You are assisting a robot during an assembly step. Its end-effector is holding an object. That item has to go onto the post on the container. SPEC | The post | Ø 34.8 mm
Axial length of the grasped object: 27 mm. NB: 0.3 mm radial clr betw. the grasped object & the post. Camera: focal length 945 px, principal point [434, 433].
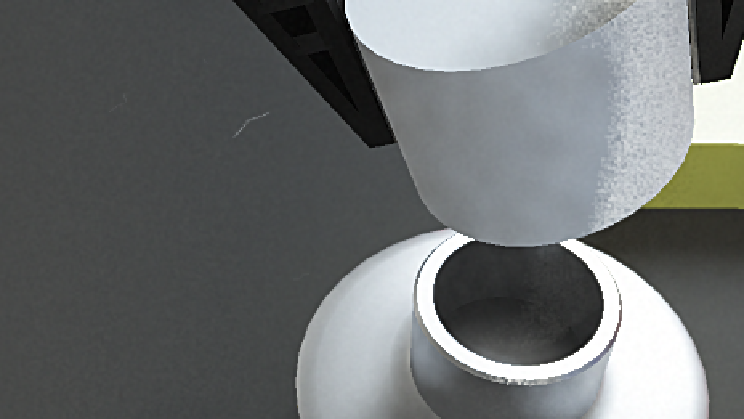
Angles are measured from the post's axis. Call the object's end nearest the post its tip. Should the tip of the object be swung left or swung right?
It should be swung left.
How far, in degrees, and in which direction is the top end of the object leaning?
18° to the left
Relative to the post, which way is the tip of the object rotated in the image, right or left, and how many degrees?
Right, 18 degrees
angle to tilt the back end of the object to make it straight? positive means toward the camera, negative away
-4°
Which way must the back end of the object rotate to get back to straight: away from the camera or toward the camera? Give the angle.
Away from the camera, 4°
